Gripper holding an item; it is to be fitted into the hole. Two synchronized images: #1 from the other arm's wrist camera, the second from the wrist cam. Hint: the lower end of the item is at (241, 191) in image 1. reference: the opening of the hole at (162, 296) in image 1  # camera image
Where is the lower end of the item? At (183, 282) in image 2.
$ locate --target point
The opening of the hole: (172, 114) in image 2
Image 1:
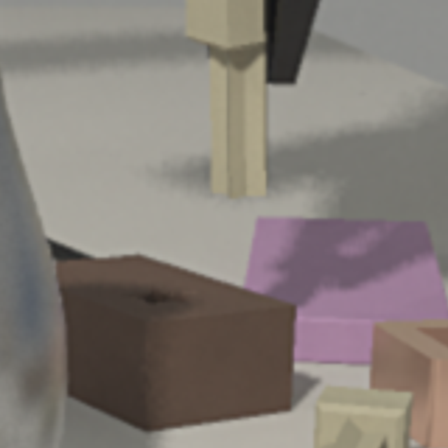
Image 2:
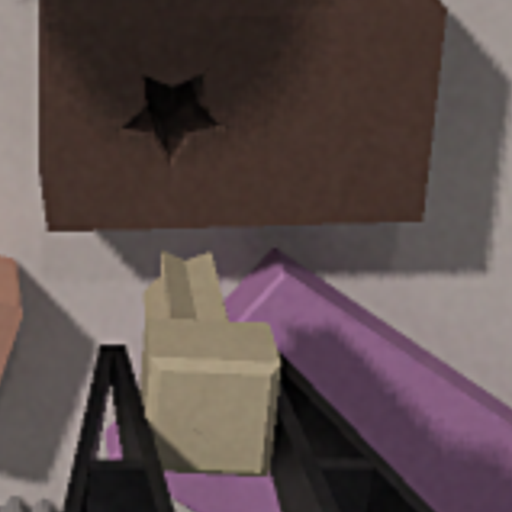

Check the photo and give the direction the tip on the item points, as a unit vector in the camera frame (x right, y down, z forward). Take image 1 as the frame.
[0.08, 0.93, 0.37]
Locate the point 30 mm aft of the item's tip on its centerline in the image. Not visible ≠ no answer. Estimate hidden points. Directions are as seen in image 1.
(240, 13)
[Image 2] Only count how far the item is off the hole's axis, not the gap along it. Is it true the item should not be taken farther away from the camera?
Yes
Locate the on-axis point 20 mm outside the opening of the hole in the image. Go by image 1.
(166, 177)
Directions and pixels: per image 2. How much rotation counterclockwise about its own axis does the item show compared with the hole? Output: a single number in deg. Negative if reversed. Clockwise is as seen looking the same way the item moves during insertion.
-3
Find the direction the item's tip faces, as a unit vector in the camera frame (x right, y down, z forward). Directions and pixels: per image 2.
[0.09, -0.36, 0.93]
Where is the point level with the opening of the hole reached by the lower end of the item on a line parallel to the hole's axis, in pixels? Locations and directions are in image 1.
(237, 287)
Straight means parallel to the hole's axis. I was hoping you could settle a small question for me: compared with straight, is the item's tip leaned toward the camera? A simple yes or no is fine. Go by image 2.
No
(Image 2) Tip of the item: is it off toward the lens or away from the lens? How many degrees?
Away from the lens, 7°
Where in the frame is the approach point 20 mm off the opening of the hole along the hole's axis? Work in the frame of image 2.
(195, 181)
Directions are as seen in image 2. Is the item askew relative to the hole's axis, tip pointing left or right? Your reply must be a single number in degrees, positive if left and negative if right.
-1
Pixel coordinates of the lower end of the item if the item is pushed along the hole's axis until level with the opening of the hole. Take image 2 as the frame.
(166, 221)
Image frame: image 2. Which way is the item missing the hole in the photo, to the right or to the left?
It's missing it to the left.
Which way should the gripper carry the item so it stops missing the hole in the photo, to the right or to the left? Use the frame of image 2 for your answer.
It should carry it to the right.
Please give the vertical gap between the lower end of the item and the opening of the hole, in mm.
16.5 mm
